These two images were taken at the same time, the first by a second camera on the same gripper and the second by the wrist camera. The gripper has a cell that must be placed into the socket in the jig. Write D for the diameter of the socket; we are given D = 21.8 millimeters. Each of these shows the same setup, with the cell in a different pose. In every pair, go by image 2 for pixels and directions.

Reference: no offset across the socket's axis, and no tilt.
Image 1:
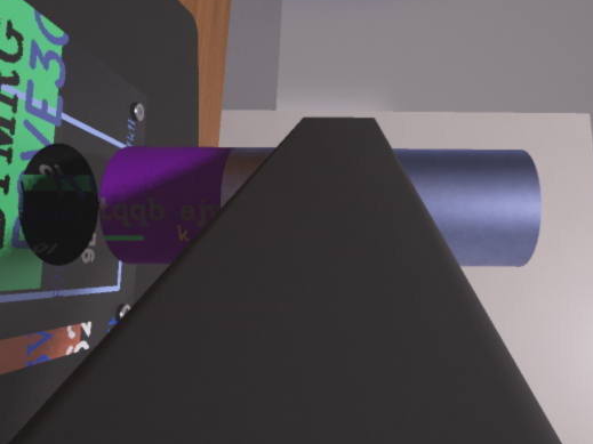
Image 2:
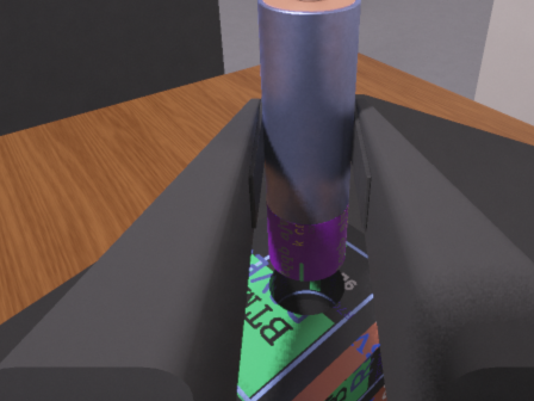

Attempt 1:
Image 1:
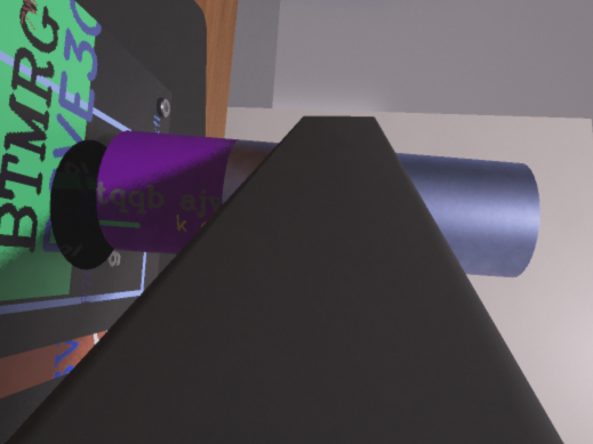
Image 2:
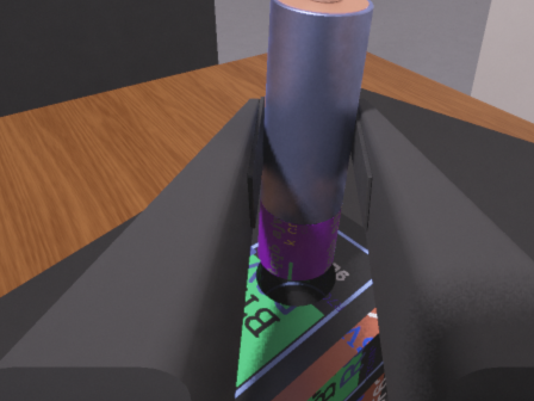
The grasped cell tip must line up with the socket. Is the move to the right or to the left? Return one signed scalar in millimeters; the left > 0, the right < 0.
0
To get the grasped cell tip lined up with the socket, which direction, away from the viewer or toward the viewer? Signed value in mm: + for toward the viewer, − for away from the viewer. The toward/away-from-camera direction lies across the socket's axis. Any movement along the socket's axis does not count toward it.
4
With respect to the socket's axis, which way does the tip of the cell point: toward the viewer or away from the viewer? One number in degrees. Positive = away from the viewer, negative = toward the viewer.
0
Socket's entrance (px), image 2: (296, 273)
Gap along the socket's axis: 4 mm

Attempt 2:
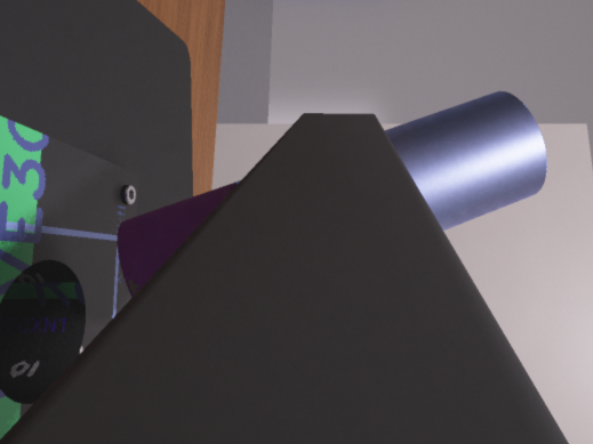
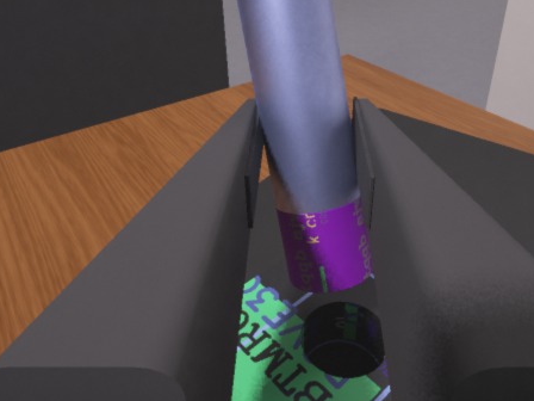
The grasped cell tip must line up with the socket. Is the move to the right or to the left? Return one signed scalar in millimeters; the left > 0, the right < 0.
-4
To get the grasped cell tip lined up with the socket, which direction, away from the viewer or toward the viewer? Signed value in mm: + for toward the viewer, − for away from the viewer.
7
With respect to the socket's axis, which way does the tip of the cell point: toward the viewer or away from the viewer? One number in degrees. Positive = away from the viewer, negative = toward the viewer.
-19
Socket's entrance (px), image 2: (344, 336)
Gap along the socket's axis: 14 mm

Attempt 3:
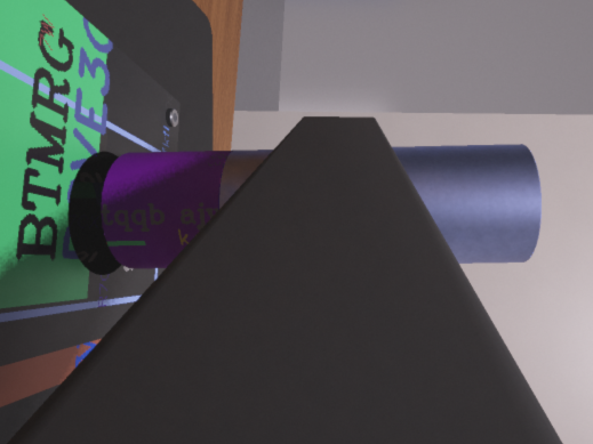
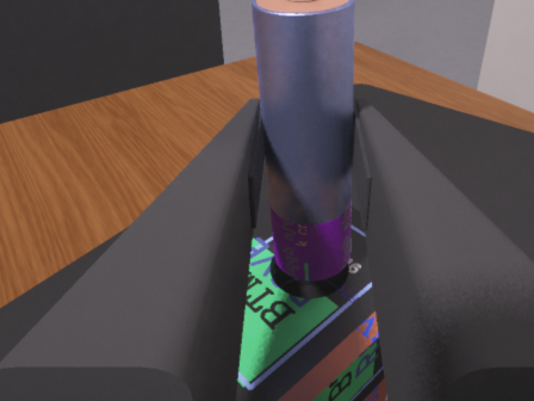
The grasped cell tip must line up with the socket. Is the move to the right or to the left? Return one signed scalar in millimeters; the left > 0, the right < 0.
1
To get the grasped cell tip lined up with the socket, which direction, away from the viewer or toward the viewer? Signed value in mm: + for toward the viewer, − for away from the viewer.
2
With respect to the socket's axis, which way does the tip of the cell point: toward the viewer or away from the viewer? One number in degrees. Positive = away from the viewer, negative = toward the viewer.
0
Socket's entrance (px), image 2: (309, 266)
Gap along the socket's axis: 4 mm

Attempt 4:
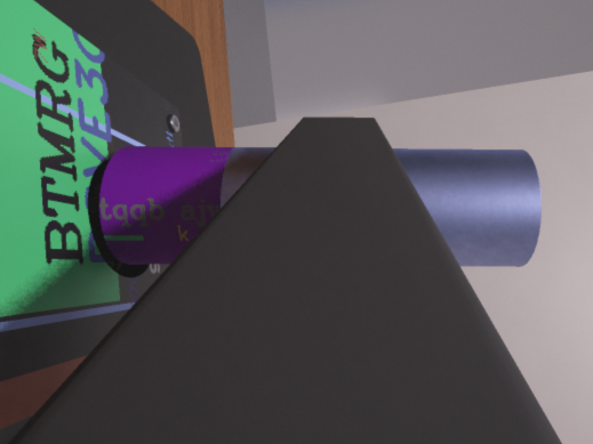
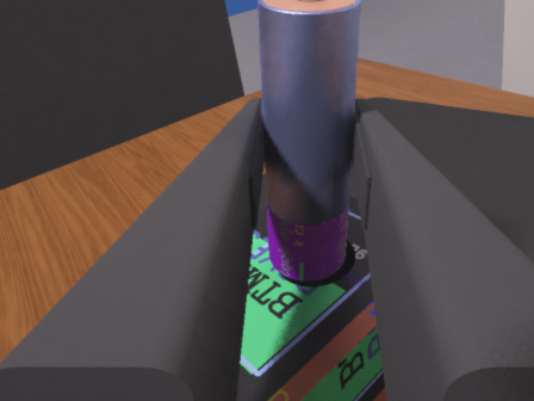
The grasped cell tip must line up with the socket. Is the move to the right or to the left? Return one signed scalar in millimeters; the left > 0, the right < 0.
-2
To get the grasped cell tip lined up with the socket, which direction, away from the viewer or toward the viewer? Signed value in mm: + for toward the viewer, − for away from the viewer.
1
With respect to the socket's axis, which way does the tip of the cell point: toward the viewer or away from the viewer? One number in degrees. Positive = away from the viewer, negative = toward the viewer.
5
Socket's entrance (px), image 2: (316, 258)
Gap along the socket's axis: 2 mm

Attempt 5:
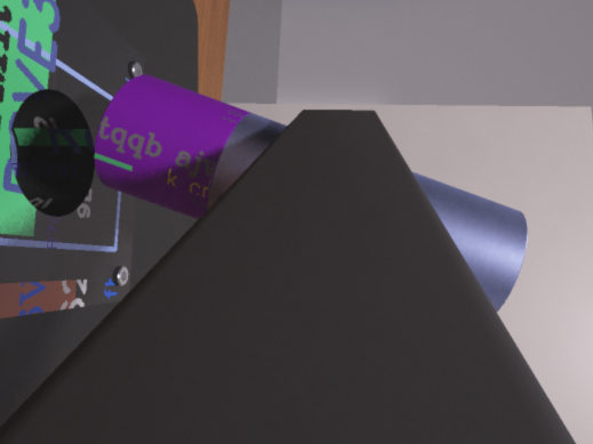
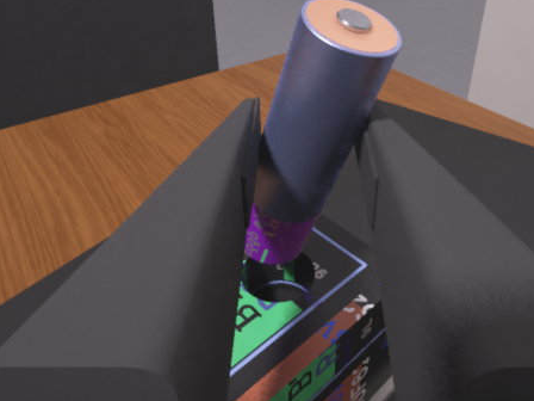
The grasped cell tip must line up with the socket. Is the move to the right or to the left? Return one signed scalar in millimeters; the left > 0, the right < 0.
-2
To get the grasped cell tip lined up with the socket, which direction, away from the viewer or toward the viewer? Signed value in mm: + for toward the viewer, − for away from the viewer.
4
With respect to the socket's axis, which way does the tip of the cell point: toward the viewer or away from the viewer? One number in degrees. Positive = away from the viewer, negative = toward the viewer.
13
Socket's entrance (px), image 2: (278, 272)
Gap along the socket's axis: 12 mm
